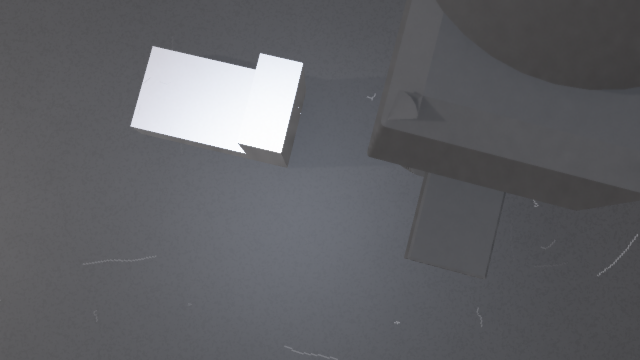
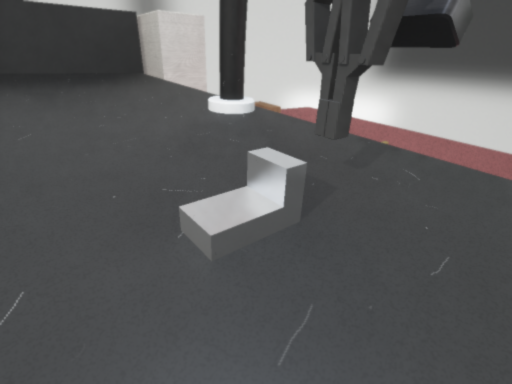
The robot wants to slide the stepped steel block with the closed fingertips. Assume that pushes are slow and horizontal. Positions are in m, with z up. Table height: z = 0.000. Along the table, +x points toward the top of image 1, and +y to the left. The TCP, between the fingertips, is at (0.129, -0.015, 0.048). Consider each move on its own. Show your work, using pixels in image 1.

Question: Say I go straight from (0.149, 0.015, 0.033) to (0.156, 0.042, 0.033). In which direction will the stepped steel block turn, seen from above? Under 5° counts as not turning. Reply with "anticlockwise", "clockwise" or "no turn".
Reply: Center of mass: (234, 108)
Path: (343, 88) to (278, 71)
Looking along the push, its line passes 0.017 m right of the center of mass.
Pushing on the right turns it counterclockwise.
Answer: anticlockwise

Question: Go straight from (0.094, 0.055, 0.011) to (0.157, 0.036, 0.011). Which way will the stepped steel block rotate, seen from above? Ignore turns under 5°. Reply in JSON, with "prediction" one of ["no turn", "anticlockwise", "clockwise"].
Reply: Center of mass: (234, 108)
Path: (250, 221) to (294, 82)
Looking along the push, its line passes 0.022 m right of the center of mass.
Pushing on the right turns it counterclockwise.
Answer: {"prediction": "anticlockwise"}

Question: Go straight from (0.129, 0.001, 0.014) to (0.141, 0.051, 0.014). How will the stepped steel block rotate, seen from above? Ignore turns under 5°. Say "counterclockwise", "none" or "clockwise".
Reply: Center of mass: (234, 108)
Path: (373, 141) to (260, 115)
The line of the push goes through the center of mass.
That leaves almost no lever to turn it.
Answer: none

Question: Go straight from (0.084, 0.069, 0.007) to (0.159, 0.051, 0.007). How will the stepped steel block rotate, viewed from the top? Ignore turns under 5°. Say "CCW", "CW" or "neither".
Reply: Center of mass: (234, 108)
Path: (220, 245) to (262, 82)
Looking along the push, its line passes 0.008 m right of the center of mass.
Pushing on the right turns it counterclockwise.
Answer: CCW
